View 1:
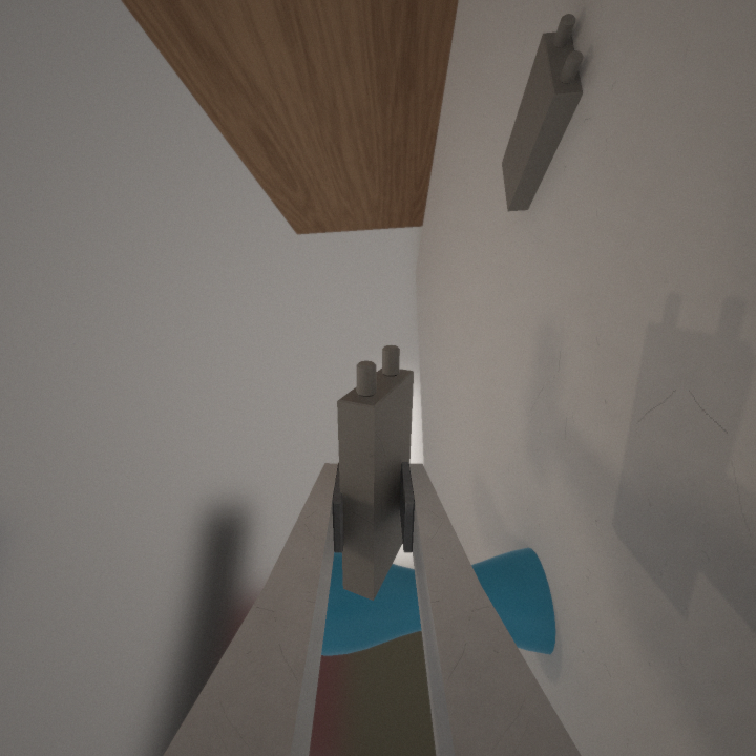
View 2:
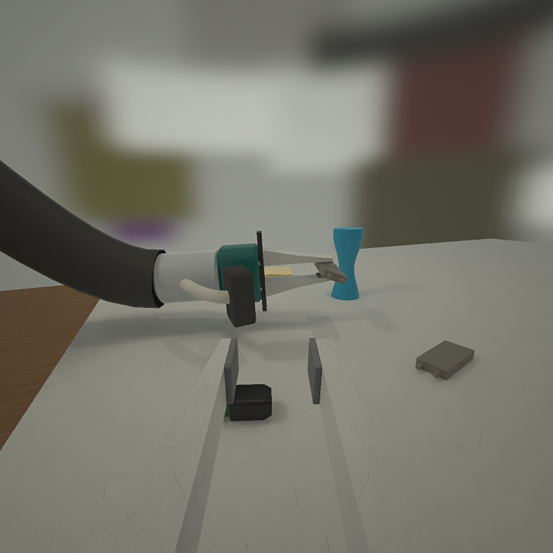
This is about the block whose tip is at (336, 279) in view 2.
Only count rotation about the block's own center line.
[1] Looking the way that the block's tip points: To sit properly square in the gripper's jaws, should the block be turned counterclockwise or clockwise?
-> clockwise

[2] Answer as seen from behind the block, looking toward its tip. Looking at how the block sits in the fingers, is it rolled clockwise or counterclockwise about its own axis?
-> counterclockwise

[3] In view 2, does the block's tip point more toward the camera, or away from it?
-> toward

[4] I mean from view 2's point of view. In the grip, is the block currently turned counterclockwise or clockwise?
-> clockwise

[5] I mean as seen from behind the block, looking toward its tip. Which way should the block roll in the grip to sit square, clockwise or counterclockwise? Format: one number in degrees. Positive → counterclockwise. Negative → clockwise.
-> -24.3
